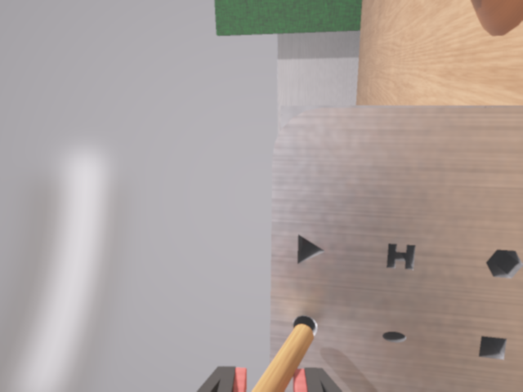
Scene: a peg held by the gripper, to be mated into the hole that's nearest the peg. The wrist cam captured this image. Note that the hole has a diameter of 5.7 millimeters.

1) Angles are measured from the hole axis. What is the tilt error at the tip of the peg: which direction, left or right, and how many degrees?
Right, 13°

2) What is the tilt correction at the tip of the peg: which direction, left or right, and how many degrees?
Left, 13°

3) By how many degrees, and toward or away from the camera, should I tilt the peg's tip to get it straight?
2 degrees, away from the camera.

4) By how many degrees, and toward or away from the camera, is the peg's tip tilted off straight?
2 degrees, toward the camera.

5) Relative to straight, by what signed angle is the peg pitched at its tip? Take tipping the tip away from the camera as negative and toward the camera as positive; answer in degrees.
+2°
